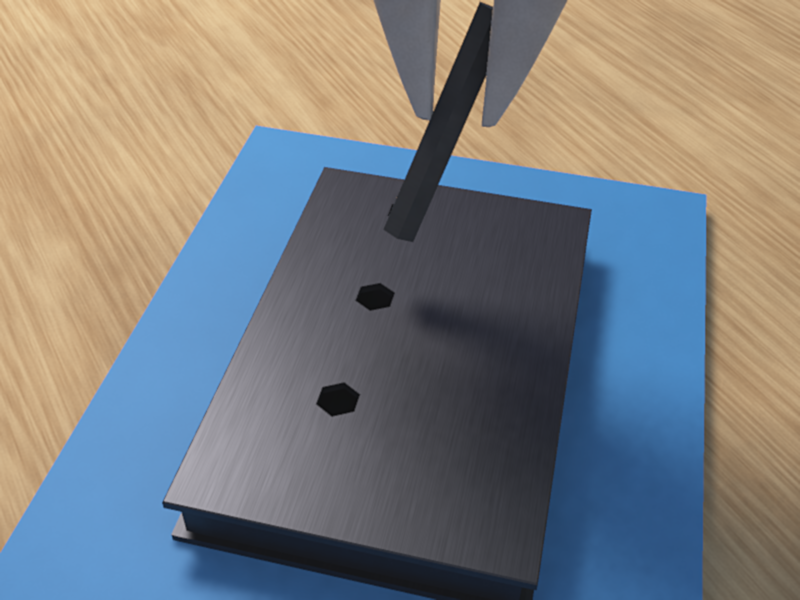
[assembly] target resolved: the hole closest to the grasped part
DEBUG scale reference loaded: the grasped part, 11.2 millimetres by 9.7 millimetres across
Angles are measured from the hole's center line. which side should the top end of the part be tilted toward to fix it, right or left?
left
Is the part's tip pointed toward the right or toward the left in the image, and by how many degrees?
Toward the left, 21°
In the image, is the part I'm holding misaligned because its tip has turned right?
No
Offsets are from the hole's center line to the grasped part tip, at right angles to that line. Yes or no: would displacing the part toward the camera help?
Yes
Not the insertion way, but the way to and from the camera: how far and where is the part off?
6 mm too far from the camera
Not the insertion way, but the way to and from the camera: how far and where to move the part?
6 mm closer to the camera
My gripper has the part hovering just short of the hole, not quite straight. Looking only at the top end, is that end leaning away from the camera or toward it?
Away from the camera.
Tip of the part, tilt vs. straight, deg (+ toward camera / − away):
21°
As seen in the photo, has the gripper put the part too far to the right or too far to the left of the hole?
It has put it too far to the right.
